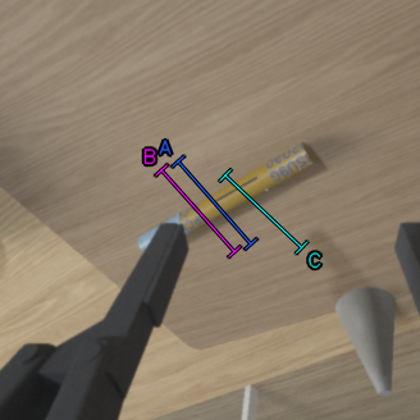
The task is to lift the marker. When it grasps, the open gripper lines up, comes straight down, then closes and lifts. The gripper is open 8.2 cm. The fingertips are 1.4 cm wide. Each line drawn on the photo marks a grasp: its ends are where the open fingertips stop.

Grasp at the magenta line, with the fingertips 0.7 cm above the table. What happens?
It's held firmly, and lifts cleanly.
